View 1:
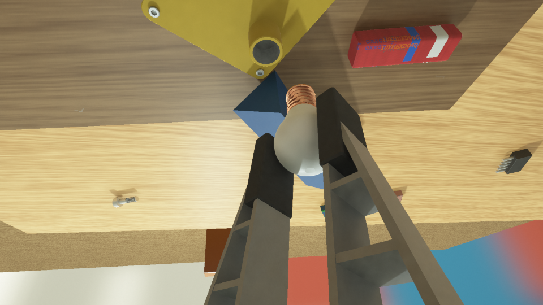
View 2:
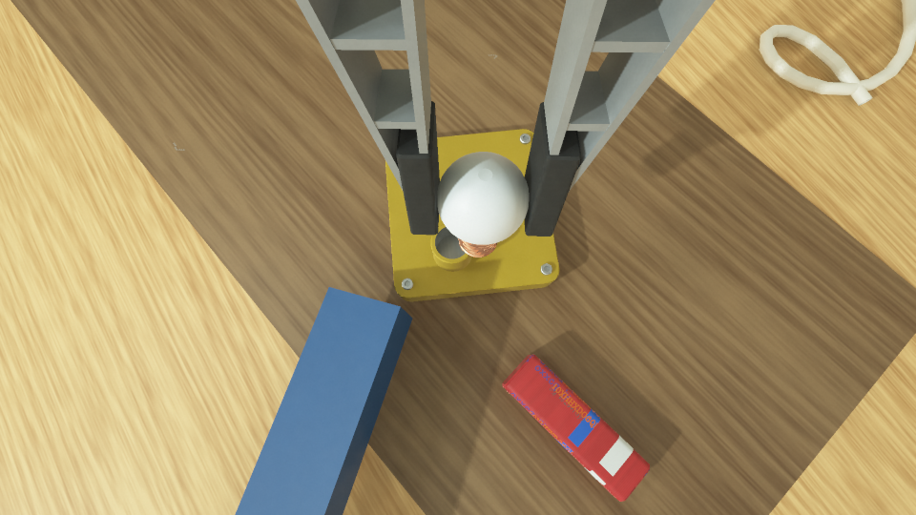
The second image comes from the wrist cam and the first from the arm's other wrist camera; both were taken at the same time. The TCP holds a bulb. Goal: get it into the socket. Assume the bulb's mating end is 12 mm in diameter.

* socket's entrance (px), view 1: (266, 52)
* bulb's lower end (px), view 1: (300, 95)
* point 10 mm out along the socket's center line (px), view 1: (267, 65)
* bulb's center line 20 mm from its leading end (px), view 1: (304, 131)
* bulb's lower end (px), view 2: (478, 239)
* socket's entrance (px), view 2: (452, 242)
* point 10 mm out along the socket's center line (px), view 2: (451, 234)
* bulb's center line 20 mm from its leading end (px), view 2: (481, 209)
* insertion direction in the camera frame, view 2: [0.00, 0.25, 0.97]
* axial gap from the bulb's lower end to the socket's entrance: 30.3 mm
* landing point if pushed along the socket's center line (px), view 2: (474, 263)
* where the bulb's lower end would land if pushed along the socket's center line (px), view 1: (290, 50)

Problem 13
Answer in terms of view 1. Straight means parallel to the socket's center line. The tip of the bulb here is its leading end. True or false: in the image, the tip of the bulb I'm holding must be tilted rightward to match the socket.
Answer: False

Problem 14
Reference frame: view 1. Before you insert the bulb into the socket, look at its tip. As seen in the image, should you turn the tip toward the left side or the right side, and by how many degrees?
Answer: The left side, 3.4 degrees

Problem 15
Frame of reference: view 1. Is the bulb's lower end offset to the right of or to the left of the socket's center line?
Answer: right

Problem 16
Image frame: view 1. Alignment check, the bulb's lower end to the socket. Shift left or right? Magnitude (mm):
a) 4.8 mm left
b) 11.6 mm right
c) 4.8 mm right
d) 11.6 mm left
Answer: d

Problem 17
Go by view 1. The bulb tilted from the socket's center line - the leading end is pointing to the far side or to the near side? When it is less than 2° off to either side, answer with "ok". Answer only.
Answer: far side

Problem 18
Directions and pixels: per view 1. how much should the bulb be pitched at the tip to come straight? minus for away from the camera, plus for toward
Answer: +4.9°
